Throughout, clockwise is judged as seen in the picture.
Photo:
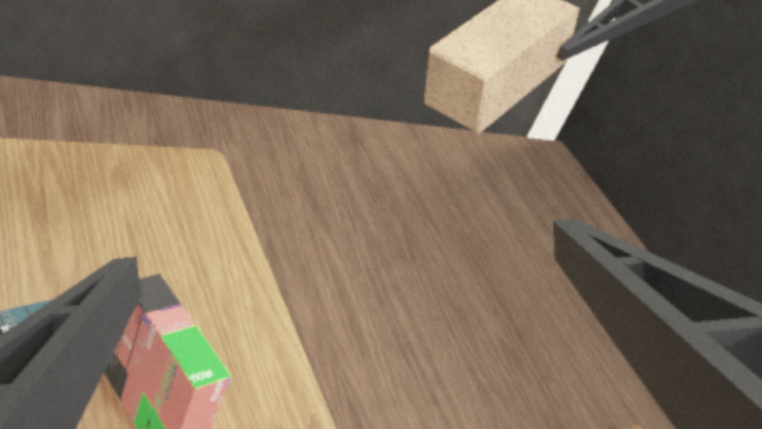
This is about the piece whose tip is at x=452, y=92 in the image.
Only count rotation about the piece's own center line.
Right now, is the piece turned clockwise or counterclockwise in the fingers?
Counterclockwise

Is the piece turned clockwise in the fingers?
No
